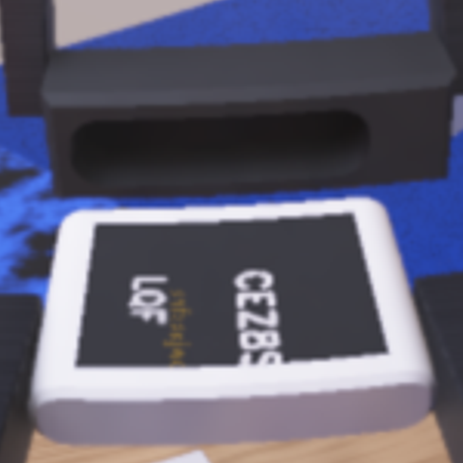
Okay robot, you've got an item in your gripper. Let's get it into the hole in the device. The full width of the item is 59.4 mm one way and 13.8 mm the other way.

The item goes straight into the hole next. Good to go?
Yes. It's lined up and straight, so guide it straight in.

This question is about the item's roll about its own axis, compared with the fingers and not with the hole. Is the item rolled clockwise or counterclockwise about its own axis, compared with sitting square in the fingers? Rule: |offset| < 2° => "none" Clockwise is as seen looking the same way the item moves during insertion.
none
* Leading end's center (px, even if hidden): [224, 232]
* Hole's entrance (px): [220, 150]
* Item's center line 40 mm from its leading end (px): [232, 388]
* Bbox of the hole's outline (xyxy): [69, 110, 369, 186]
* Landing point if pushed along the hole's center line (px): [220, 150]
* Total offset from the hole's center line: 0.0 mm
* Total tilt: 0°
